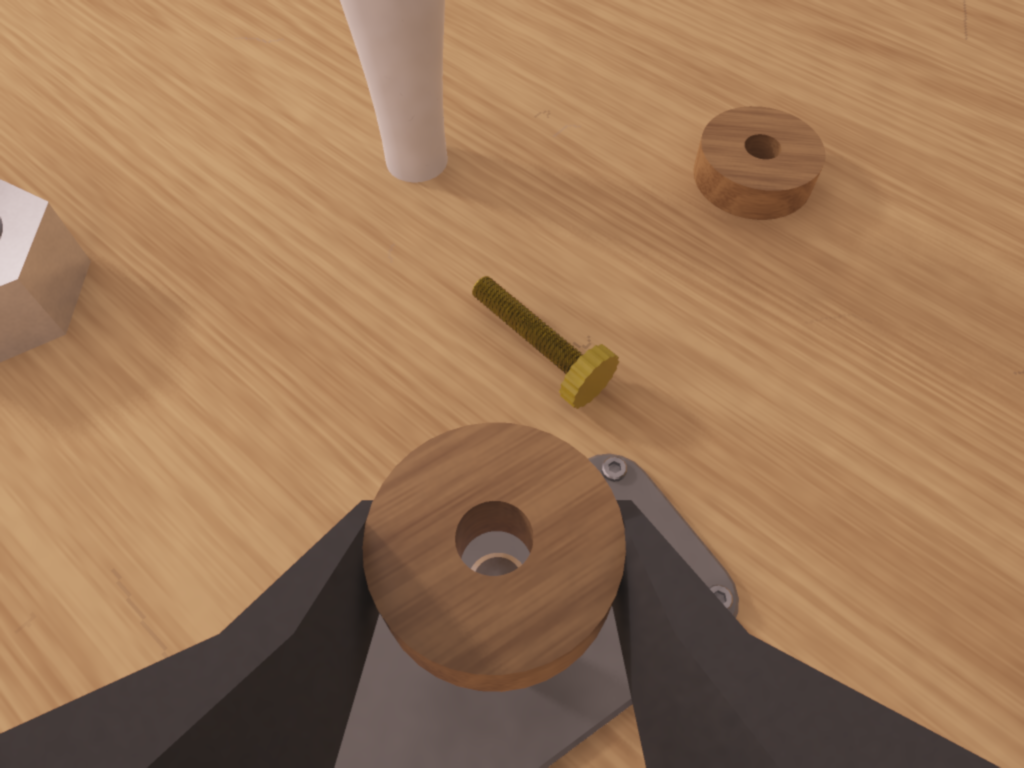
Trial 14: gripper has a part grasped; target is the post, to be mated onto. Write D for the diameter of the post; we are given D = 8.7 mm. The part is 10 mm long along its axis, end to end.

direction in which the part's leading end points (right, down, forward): [0.00, 0.52, 0.85]
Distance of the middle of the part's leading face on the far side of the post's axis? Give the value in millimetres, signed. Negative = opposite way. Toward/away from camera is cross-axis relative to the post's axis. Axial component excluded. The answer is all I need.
-0.2
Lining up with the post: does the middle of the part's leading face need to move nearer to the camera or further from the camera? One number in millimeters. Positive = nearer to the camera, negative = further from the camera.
-0.2
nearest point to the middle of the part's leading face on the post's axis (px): [496, 563]
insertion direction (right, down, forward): [0.00, 0.52, 0.85]
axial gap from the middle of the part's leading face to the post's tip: 7.3 mm
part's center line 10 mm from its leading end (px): [494, 538]
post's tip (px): [497, 580]
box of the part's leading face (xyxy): [377, 458, 615, 691]
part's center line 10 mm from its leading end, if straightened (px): [494, 538]
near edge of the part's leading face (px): [505, 691]
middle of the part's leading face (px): [496, 565]
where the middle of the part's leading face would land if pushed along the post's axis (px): [497, 582]
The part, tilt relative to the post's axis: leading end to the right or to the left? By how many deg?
0°
